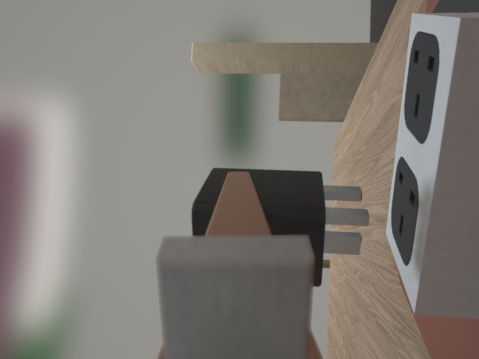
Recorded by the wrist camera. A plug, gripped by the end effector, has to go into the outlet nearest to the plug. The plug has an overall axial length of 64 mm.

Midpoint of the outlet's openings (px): (403, 208)
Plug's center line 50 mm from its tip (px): (237, 221)
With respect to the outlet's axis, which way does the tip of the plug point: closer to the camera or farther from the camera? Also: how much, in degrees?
0°
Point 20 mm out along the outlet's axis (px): (353, 206)
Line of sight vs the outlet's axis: 77°
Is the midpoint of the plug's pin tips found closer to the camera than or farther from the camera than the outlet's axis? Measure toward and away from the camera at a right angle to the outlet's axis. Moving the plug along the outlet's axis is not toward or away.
Closer
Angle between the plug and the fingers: 98°
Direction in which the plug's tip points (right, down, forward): [0.99, 0.04, -0.13]
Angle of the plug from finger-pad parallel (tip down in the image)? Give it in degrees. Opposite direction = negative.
0
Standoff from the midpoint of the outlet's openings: 17.8 mm
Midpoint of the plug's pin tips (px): (362, 227)
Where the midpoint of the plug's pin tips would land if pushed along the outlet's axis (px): (409, 229)
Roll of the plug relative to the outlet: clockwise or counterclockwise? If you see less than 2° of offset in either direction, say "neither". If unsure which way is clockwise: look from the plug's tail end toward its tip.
neither
